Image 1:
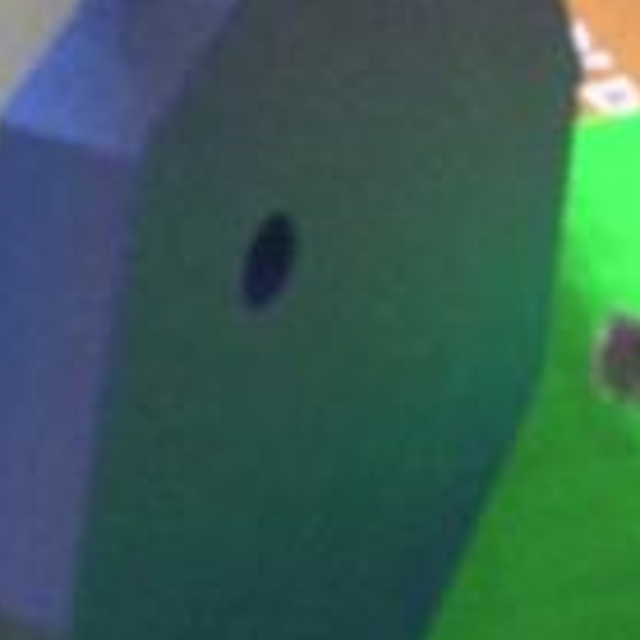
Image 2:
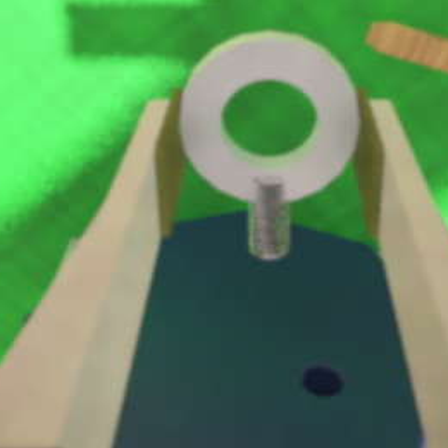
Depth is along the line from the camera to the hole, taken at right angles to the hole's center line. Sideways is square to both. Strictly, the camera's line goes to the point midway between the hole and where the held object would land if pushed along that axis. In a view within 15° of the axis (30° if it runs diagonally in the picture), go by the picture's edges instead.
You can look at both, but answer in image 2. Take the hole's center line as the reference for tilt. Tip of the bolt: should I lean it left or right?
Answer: Left.
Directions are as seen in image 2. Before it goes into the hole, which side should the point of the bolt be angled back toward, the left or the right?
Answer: It should be angled back toward the left.
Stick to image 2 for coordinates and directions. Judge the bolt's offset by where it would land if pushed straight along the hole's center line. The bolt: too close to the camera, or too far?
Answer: Too far
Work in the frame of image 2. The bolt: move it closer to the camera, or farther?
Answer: Closer
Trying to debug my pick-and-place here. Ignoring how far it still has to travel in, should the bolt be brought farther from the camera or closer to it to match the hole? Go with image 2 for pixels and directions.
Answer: Closer
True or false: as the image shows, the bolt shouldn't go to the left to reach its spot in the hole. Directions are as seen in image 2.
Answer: True
